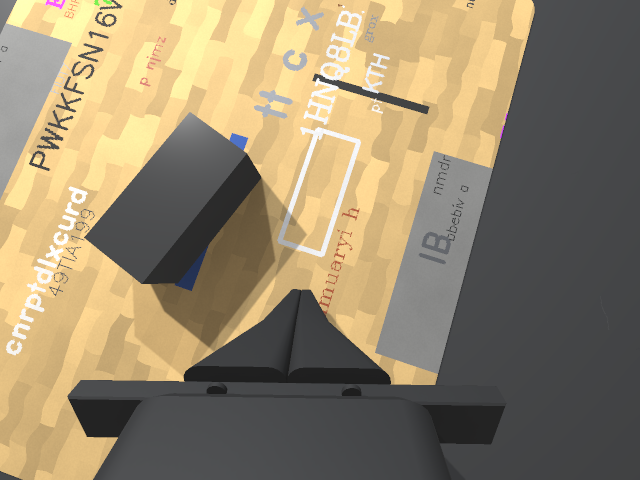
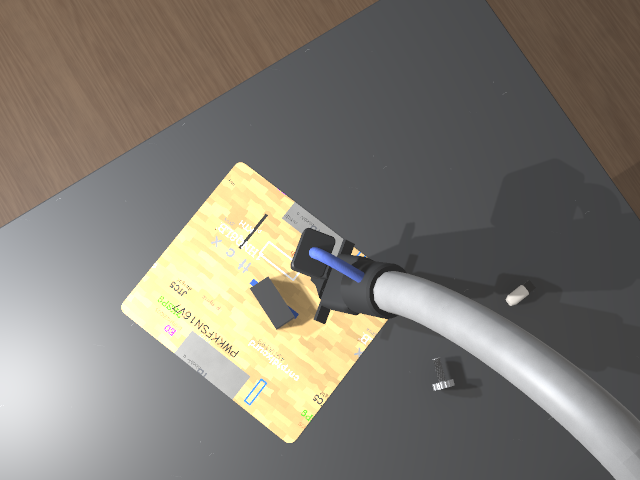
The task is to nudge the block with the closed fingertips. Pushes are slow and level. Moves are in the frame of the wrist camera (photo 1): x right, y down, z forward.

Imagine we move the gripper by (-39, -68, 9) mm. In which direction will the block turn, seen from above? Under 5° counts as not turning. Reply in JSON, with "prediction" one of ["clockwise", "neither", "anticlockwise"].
{"prediction": "anticlockwise"}
